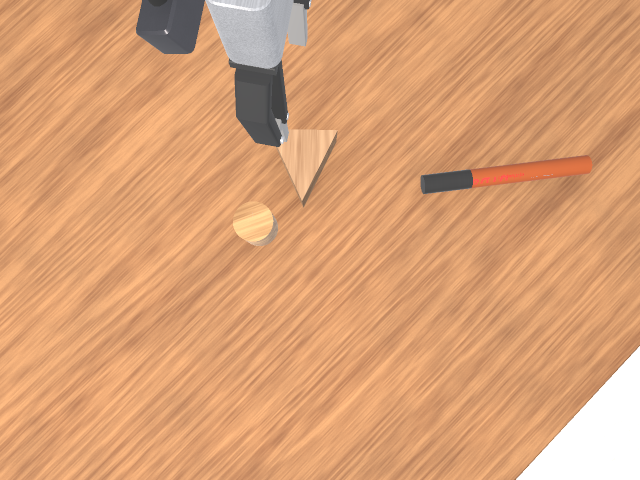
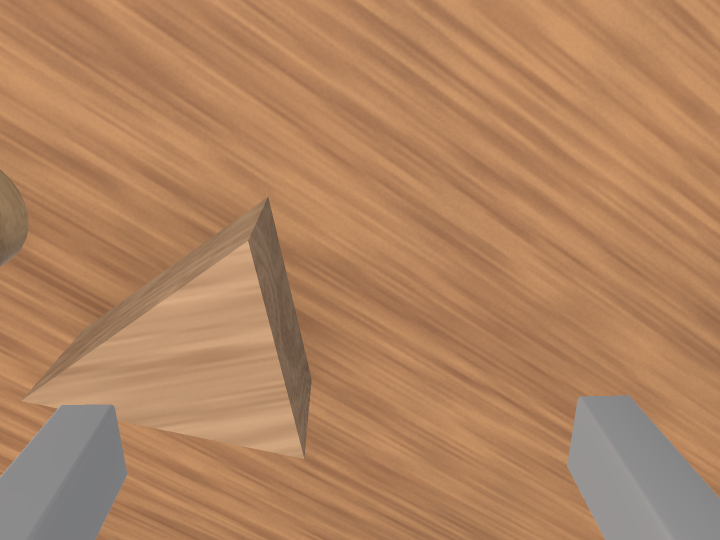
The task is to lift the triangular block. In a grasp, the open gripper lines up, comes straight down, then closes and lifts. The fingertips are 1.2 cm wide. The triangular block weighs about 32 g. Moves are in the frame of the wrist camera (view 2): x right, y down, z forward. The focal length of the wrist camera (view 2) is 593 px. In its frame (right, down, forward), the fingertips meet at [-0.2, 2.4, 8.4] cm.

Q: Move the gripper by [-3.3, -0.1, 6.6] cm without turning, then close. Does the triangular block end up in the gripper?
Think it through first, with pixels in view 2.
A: Open fingertips: [95, 361] and [349, 357]
Their height above the table: 1.4 cm
Way in: a finger hits the triangular block at [56, 386].
Answer: No

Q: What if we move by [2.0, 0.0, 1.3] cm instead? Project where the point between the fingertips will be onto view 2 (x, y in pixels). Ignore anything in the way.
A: [472, 414]

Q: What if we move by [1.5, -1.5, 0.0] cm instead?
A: [451, 331]

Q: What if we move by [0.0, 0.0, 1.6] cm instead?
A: [350, 410]

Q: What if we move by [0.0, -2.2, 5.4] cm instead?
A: [353, 278]

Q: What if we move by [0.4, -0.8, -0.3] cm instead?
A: [378, 385]

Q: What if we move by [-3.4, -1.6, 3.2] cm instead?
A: [177, 308]

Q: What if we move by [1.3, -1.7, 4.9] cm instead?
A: [412, 300]

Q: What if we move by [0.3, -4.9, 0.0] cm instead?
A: [367, 93]
